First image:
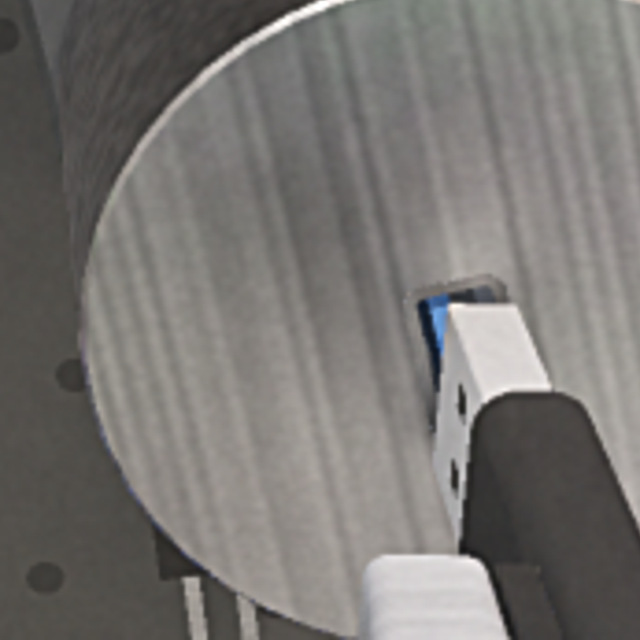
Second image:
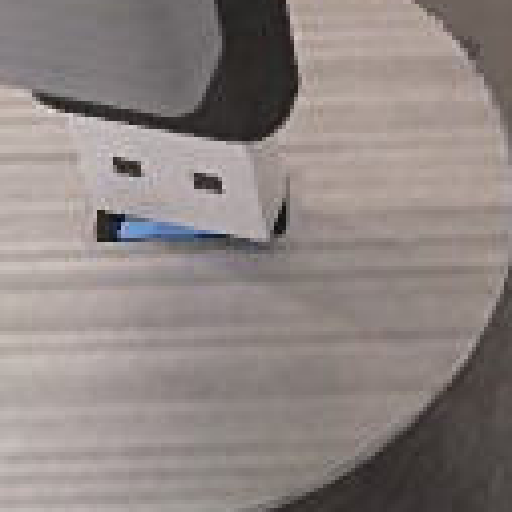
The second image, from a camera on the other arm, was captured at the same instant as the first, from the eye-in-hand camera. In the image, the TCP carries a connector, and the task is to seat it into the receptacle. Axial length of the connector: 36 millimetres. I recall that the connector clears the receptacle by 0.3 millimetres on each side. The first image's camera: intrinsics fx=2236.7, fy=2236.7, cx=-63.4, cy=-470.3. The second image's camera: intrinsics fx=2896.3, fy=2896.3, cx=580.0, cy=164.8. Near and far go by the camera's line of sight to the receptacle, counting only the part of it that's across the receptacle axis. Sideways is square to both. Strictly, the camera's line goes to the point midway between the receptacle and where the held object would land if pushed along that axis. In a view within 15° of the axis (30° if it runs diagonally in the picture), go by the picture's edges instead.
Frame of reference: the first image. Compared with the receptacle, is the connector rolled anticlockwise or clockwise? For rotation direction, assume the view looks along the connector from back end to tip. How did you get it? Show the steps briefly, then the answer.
Across its tip, its midline runs from x=439, y=384 to x=509, y=386
Matched to the receptacle, that would run from x=439, y=393 to x=508, y=378
So it's rolled about 16° clockwise
=> Clockwise
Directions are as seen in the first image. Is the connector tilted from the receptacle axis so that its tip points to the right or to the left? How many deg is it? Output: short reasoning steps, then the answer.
Tip at x=474, y=385
20 mm back along its center line: x=555, y=606
If it were straight, that would be at x=556, y=608
The difference has a component of 0.2 px to the right
At about 18.16 px/mm, that's 0.2 / 18.16 = 0.0 mm
Its back end leans asin(0.0 / 20) = 0° that way
=> 0 deg
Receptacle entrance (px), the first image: x=471, y=375
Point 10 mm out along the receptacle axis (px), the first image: x=509, y=476
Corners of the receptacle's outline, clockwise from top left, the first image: x=414, y=300, x=491, y=283, x=527, y=448, x=451, y=464
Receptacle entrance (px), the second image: x=192, y=208
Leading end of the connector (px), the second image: x=190, y=199
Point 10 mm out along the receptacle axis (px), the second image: x=172, y=115
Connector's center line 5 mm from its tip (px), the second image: x=180, y=153
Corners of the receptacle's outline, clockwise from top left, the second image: x=99, y=180, x=289, y=173, x=287, y=236, x=94, y=243
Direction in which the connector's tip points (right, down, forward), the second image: [0.02, 0.59, 0.80]
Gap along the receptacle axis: 1.1 mm
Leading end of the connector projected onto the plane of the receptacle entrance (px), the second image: x=192, y=209
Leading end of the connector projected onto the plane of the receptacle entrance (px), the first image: x=470, y=375
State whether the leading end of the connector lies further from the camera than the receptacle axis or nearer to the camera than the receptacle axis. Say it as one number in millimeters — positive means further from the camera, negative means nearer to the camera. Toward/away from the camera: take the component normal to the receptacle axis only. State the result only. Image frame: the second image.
-0.1
